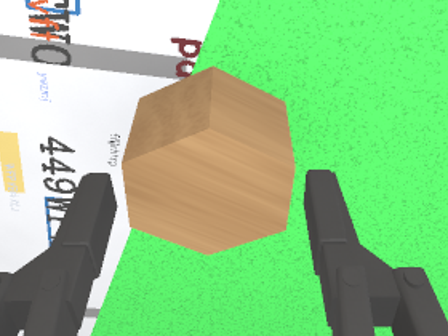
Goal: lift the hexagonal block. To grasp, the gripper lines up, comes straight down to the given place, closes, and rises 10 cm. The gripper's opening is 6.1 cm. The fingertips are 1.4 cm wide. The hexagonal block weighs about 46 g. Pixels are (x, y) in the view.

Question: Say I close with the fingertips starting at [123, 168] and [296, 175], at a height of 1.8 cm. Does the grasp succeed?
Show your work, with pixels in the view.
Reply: Way in: clear.
The fingers overlap it by 1.3 cm from their tips.
Width at the pads: 5.3 cm
Once gripped, the pads press on it head-on.
Weight: about 46 g
Center of mass: [210, 162], 0.2 cm horizontally from the middle of where it's gripped
The pads can hold that.
Answer: Yes
